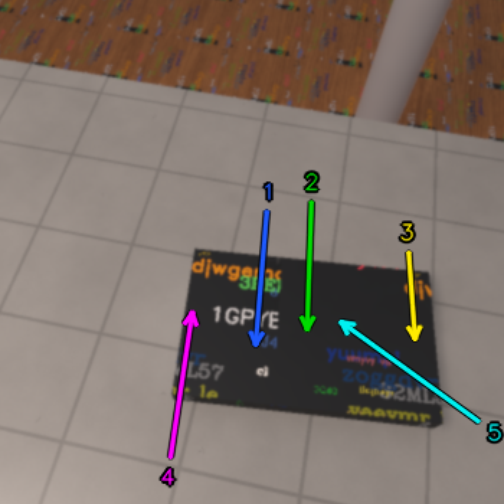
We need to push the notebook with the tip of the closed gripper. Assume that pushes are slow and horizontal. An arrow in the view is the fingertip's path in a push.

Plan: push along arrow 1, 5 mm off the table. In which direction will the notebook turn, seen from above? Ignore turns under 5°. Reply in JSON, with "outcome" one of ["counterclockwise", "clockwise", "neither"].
{"outcome": "counterclockwise"}
